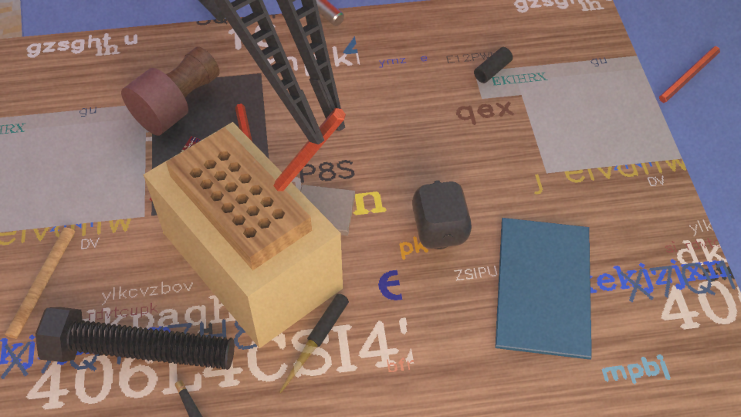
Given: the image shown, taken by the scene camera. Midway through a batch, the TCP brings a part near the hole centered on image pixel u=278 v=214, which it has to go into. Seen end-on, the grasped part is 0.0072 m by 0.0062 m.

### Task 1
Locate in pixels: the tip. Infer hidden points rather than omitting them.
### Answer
(279,186)
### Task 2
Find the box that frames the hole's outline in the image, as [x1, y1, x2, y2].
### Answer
[271, 208, 284, 219]
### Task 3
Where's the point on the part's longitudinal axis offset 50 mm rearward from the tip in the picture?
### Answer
(317,140)
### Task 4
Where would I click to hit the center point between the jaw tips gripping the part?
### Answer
(327,134)
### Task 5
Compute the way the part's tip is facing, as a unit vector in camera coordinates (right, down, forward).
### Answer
[-0.47, 0.44, 0.77]
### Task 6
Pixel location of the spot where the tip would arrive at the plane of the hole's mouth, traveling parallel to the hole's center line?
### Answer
(283,218)
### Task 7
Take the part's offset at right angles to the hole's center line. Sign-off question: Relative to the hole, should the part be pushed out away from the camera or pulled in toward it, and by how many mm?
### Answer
Out away from the camera, 4 mm
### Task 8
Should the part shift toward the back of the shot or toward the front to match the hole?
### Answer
Toward the back
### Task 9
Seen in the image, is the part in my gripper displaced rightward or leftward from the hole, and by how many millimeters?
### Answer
Rightward, 3 mm
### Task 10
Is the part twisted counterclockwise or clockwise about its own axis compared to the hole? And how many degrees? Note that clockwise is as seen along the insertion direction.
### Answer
counterclockwise, 6.3°
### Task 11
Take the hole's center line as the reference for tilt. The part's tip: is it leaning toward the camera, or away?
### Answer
away
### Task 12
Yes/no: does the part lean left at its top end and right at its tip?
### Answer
no
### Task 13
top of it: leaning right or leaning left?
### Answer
right
